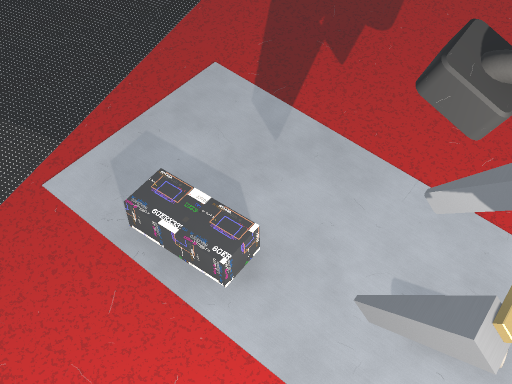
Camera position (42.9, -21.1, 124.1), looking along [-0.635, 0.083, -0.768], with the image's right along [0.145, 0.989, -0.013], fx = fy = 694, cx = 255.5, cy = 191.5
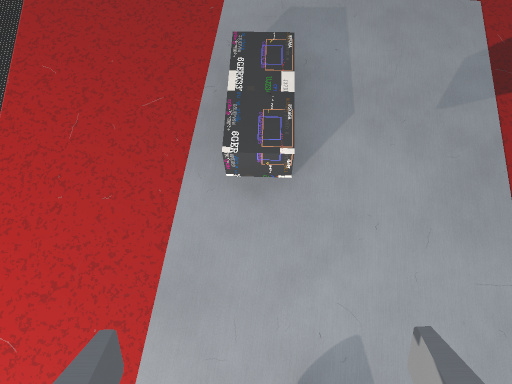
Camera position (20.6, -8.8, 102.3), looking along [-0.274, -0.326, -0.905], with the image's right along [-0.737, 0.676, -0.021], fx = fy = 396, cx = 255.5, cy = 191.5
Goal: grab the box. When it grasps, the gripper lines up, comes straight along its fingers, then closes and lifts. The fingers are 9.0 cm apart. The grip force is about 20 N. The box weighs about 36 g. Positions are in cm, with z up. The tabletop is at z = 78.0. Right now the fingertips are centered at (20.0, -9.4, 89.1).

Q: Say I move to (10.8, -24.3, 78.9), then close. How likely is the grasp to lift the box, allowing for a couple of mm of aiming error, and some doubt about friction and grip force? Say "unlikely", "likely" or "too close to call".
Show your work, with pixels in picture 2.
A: Open fingertips: (156, 104) and (279, 102)
Their height above the table: 0.9 cm
Way in: a finger hits the box at (289, 131).
Answer: unlikely

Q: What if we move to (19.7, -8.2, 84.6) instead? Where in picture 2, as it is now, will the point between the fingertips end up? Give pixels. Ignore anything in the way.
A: (291, 372)

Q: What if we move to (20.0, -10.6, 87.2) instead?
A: (242, 324)

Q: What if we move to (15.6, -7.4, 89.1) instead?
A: (407, 296)

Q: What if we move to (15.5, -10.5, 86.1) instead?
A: (327, 253)
